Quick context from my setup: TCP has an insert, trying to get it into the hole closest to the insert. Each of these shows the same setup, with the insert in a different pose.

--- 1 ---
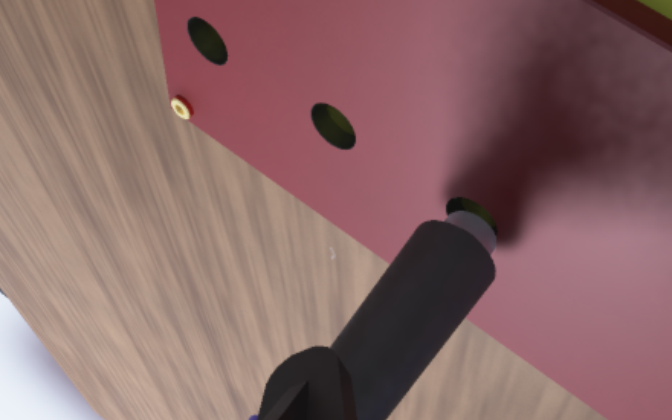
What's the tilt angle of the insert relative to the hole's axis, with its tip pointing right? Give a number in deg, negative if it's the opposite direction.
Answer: -2

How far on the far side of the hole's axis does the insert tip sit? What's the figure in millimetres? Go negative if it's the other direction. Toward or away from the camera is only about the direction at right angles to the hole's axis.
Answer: 1.2
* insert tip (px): [472, 231]
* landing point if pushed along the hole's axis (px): [474, 228]
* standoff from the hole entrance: 0.9 mm

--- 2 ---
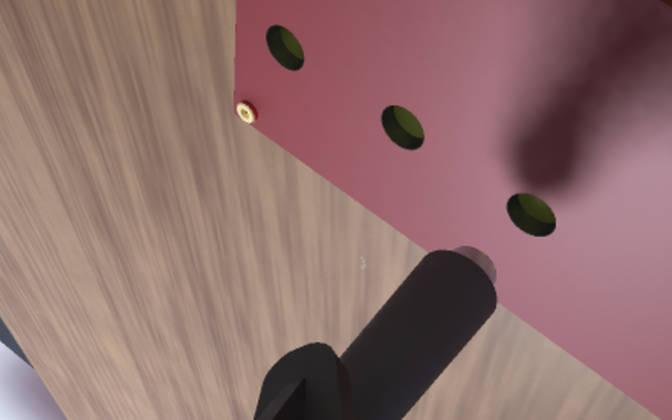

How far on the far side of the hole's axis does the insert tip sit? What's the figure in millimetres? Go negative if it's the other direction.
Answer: 2.7
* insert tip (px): [473, 267]
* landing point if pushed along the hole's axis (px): [516, 215]
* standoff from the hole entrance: 16.4 mm
